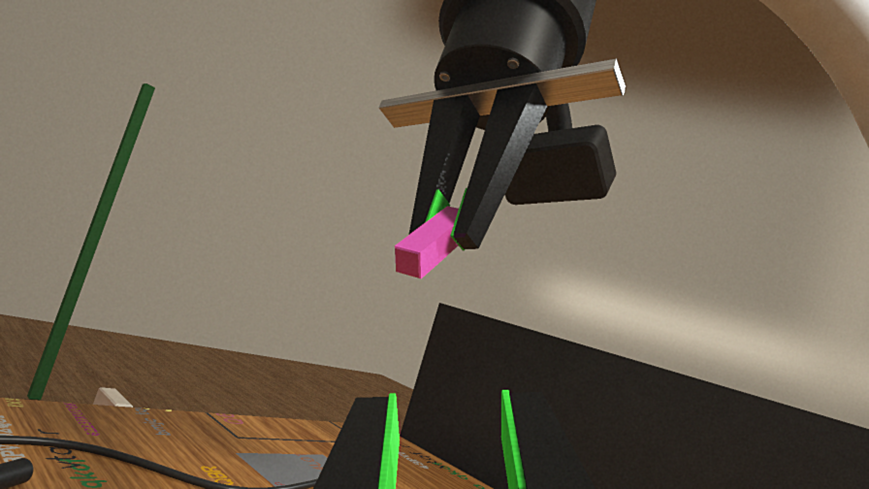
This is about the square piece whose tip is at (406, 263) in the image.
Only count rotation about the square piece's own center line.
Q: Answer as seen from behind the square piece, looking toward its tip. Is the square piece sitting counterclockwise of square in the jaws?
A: yes
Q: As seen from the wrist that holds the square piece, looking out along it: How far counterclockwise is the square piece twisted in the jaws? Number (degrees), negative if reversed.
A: 14
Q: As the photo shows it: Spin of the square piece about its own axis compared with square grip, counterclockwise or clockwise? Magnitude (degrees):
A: clockwise, 14 degrees
